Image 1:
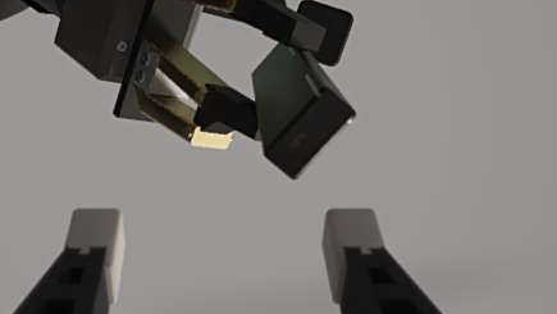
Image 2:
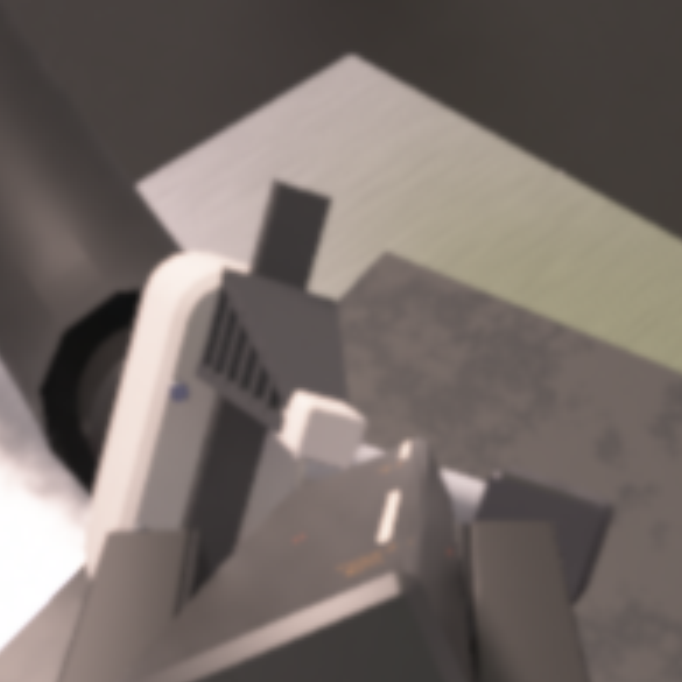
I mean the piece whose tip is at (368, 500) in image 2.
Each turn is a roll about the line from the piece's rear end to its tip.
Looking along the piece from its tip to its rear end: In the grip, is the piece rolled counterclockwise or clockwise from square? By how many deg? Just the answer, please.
Clockwise, 22°
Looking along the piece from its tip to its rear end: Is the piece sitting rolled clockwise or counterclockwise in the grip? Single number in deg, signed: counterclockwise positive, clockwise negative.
-22
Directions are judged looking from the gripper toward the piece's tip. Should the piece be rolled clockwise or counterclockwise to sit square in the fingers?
Clockwise
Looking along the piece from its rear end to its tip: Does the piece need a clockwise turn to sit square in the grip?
Yes
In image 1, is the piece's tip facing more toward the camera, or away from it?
Toward
